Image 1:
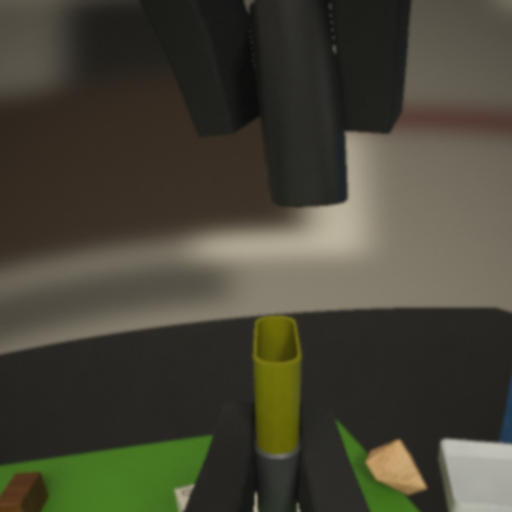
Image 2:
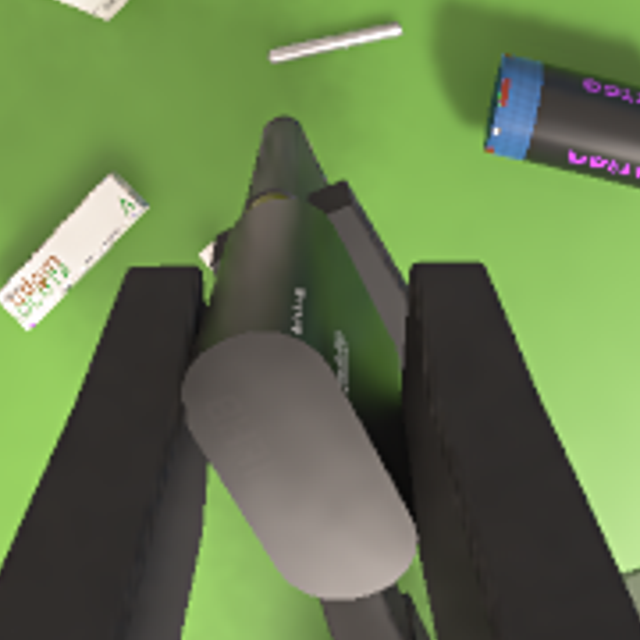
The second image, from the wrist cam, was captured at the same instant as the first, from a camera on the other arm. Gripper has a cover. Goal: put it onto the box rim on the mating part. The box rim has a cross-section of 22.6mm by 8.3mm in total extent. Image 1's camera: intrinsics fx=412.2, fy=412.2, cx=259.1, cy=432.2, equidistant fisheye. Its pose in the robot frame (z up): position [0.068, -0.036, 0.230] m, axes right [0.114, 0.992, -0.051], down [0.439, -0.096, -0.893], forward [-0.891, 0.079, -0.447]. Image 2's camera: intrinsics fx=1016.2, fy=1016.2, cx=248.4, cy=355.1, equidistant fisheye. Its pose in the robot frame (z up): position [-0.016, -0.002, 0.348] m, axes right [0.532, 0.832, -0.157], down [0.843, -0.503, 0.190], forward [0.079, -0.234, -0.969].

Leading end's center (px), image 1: [304, 194]
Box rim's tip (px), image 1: [276, 337]
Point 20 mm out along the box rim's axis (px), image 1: [274, 233]
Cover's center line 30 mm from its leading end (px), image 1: [289, 34]
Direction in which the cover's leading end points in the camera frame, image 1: [0.10, 0.74, 0.66]
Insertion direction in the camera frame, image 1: [0.03, 0.79, 0.61]
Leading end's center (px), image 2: [314, 309]
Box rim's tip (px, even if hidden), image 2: [292, 298]
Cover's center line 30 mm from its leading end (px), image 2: [305, 452]
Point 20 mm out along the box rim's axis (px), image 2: [291, 349]
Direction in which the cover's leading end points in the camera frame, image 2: [0.08, -0.44, 0.89]
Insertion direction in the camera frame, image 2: [0.05, -0.35, 0.93]
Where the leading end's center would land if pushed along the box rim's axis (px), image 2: [312, 248]
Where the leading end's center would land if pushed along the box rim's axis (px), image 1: [302, 326]
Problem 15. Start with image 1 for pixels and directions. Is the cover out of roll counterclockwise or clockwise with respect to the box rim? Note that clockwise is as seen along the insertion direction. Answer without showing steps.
Counterclockwise
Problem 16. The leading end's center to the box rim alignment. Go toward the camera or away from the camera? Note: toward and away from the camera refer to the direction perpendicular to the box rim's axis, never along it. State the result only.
Toward
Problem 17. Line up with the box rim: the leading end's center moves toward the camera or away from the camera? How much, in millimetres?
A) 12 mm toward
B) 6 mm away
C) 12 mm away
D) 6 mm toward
D
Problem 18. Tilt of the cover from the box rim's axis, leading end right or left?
Right
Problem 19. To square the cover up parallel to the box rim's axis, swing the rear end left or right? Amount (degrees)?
Right, 4 degrees
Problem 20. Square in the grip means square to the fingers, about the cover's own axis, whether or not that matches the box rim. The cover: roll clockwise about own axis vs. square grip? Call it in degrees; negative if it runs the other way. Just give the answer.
-26
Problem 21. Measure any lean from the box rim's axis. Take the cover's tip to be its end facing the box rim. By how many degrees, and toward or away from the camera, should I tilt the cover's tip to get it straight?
4 degrees, toward the camera.
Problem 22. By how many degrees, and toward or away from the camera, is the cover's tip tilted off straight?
4 degrees, away from the camera.
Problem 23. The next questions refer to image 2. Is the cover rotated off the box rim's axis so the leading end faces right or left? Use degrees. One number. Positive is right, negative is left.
+2
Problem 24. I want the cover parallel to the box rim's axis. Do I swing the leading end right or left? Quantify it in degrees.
Left, 2 degrees
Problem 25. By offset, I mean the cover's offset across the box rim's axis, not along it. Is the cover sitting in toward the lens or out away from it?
in
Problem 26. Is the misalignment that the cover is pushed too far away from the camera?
No
